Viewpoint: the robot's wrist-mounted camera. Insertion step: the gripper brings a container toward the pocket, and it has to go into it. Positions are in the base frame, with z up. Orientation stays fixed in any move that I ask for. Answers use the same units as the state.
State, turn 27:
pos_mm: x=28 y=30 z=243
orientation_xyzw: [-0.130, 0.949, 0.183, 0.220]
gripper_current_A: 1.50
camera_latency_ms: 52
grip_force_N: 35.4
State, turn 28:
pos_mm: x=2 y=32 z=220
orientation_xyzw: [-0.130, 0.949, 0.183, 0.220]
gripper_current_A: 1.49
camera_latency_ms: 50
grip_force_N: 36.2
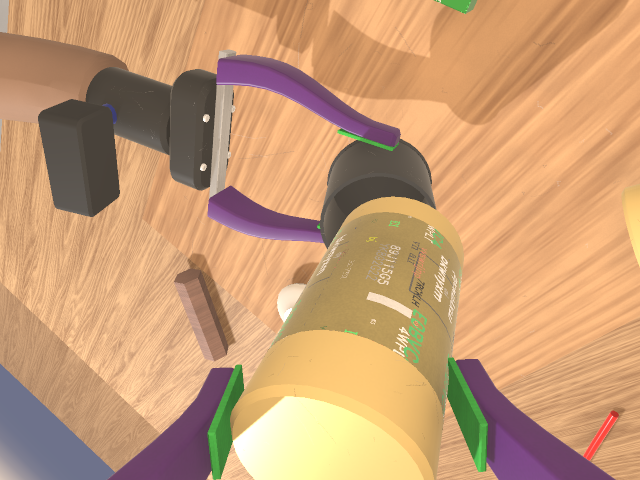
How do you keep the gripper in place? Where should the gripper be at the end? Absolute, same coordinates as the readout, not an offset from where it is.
x=2 y=32 z=220
